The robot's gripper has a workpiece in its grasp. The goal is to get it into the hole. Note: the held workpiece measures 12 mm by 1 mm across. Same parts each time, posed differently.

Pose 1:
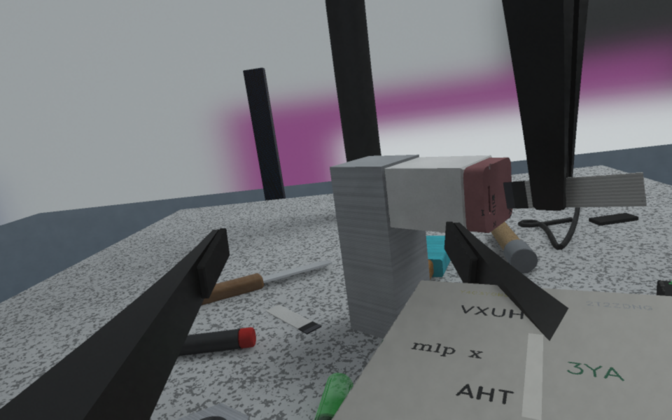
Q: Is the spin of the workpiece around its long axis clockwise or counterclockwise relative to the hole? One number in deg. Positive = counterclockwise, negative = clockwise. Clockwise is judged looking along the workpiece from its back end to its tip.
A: 0.0
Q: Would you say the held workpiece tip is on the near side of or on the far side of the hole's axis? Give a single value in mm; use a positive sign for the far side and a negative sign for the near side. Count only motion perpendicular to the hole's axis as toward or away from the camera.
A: -4.5
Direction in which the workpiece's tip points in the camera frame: [-0.59, 0.01, 0.81]

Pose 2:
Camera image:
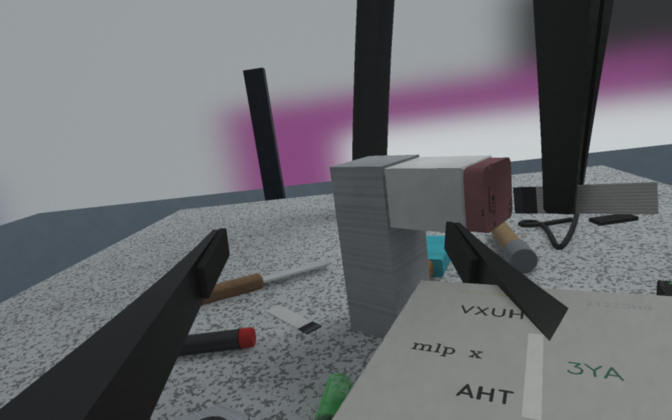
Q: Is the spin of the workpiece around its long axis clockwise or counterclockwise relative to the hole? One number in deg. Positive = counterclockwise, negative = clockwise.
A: -4.6
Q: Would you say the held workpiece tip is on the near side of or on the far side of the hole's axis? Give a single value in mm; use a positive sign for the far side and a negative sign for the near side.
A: 2.2
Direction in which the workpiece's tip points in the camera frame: [-0.69, 0.00, 0.72]

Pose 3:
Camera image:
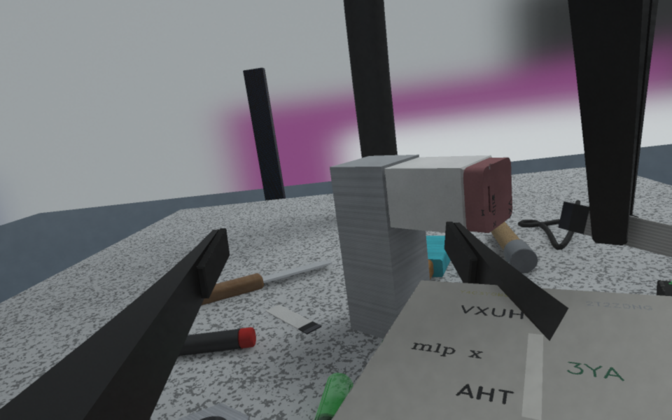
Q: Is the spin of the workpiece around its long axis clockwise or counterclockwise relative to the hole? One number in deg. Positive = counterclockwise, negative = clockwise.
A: 0.2
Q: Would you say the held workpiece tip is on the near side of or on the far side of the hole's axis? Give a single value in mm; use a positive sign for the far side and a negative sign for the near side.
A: 2.5
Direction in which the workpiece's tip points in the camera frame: [-0.72, -0.25, 0.64]

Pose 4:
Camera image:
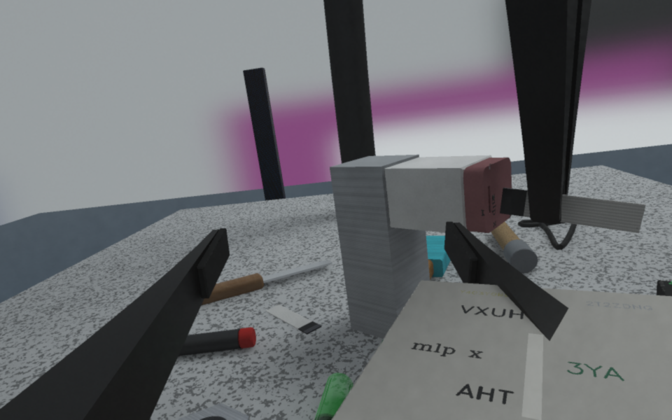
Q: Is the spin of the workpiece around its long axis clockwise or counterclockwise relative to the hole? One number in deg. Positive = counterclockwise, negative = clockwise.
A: 0.0
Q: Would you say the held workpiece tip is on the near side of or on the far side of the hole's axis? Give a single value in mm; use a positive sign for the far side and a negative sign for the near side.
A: -3.8
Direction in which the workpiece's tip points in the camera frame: [-0.88, -0.15, 0.45]

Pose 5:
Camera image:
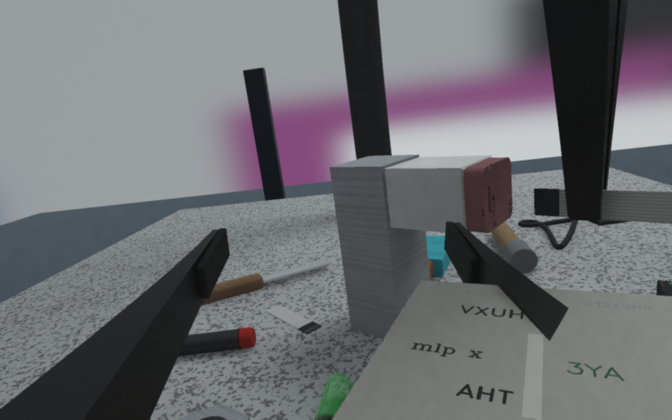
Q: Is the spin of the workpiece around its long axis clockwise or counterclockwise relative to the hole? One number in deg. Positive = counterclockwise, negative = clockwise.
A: 0.0
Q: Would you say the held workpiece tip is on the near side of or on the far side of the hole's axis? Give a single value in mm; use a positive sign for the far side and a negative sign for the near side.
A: 0.0
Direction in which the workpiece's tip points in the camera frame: [-0.74, -0.06, 0.67]

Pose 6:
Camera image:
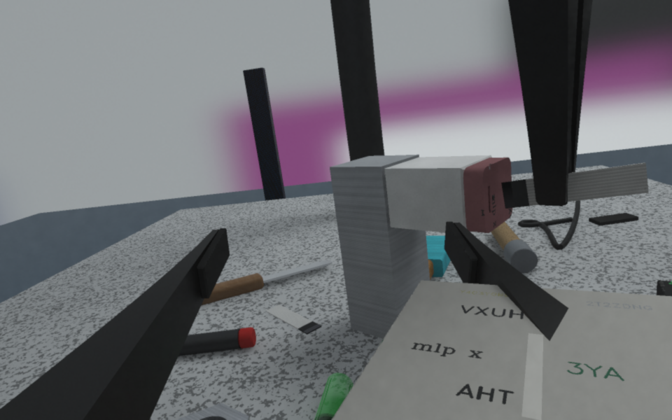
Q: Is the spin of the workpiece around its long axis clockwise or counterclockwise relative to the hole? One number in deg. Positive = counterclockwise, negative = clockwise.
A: 0.0
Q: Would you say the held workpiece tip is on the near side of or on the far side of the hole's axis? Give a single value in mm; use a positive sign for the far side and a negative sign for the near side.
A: -4.5
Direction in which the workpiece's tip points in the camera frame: [-0.87, 0.11, 0.48]
